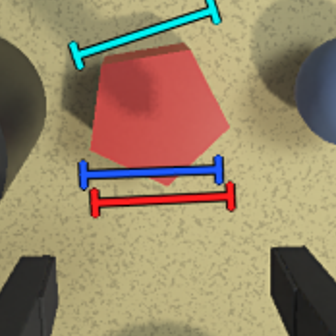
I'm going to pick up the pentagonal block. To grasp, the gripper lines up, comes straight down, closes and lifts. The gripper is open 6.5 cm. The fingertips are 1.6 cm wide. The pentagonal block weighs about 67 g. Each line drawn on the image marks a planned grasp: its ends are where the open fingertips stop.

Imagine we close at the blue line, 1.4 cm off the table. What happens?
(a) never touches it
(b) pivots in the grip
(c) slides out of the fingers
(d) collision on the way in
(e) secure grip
c
